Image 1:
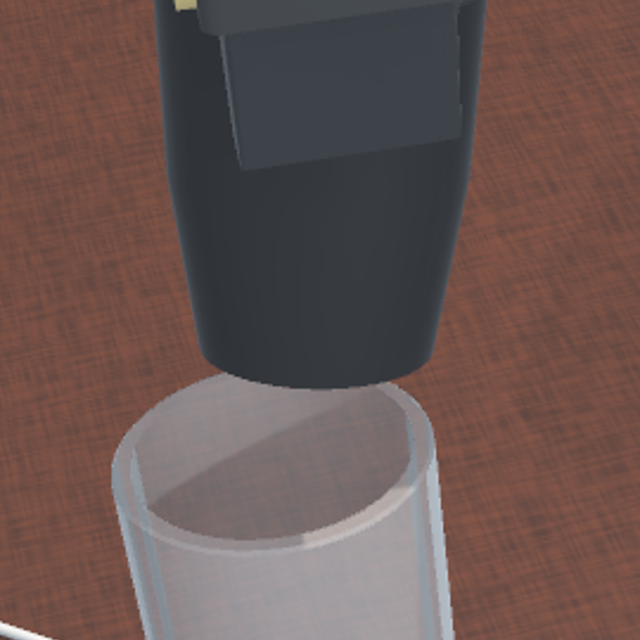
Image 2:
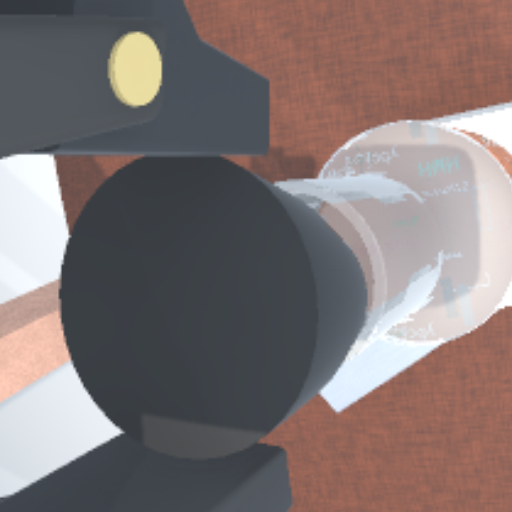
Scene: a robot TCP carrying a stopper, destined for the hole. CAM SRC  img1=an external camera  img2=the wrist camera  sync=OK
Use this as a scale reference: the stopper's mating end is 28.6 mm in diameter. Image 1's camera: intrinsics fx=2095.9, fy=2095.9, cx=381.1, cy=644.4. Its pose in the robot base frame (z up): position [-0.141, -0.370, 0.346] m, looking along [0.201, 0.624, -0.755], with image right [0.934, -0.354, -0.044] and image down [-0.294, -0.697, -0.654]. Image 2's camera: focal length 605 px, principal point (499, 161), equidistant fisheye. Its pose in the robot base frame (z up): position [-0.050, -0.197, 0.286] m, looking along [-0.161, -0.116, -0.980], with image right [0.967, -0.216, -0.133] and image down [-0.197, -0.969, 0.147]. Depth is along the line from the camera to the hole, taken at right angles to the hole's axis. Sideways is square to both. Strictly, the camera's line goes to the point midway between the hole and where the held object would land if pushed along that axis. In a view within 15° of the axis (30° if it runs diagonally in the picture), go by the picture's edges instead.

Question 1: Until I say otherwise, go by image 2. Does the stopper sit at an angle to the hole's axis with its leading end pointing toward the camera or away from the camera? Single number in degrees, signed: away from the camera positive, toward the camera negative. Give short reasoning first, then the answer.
Leading end at (293, 296)
30 mm back along its center line: (195, 303)
If it were straight, that would be at (163, 350)
The difference has a component of 41.5 px toward the camera
At about 6.66 px/mm, that's 41.5 / 6.66 = 6.2 mm
Its rear end leans asin(6.2 / 30) = 12° that way, so its leading end points away from the camera
=> +12
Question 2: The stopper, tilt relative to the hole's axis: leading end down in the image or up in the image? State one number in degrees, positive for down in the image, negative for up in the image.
+6
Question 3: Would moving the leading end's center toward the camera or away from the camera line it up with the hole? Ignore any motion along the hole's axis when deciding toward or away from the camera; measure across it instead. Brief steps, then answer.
Image 2: leading end at (293, 296), hole at (295, 277)
Image 1: leading end at (316, 344), hole at (271, 451)
Let g be the gap along the axis, d the offset away from image 2's camera, and s the offset downward in image 2
s ≈ 2.5 mm
In image 2 it looks 1.3 mm out along the axis: 0.51 g + 0.86 d - 0.02 s = 1.3
In image 1 it looks 9.6 mm out along the axis: 0.82 g - 0.23 d - 0.53 s = 9.6
Solving: g = 11.8 mm, d = -5.4 mm
=> Away
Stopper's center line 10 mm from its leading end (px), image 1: (317, 246)
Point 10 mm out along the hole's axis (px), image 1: (258, 368)
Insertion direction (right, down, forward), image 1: [0.10, 0.75, 0.65]
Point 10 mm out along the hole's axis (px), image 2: (265, 288)
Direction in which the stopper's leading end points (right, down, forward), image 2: [0.01, 0.18, 0.98]
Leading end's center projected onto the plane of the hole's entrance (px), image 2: (326, 281)
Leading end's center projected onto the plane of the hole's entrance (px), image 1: (330, 442)
